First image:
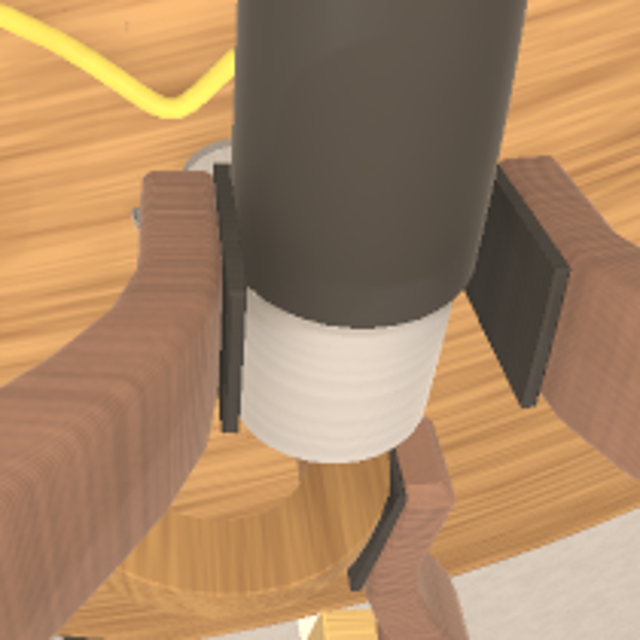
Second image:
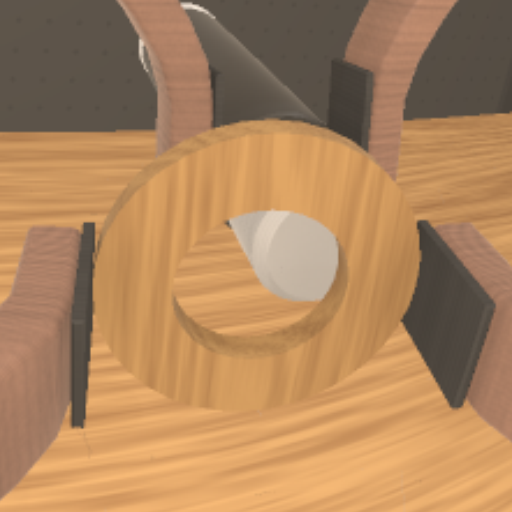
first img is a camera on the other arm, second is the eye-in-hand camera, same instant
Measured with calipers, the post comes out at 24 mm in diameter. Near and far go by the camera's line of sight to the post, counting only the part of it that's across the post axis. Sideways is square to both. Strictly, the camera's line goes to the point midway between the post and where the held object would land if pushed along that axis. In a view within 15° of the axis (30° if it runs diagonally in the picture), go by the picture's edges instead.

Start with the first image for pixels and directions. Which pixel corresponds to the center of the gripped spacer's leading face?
(211, 443)
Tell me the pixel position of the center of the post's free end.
(327, 397)
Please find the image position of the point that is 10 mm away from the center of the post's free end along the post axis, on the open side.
(319, 445)
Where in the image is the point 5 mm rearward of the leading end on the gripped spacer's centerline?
(205, 467)
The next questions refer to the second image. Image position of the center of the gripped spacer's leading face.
(255, 269)
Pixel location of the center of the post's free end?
(327, 247)
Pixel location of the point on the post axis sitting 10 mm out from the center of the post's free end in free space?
(352, 281)
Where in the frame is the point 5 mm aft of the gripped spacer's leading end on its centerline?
(261, 287)
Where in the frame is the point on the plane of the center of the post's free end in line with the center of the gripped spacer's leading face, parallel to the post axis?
(243, 245)
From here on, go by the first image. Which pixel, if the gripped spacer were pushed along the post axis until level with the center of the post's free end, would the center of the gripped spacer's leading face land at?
(213, 411)
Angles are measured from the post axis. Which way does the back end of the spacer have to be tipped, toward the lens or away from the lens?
Away from the lens
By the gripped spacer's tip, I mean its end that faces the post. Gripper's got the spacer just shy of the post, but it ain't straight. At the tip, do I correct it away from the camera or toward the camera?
Toward
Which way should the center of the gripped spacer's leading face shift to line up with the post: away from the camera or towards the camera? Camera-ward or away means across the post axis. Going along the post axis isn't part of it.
away
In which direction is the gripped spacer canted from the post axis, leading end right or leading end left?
right
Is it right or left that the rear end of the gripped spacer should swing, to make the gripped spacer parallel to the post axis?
right
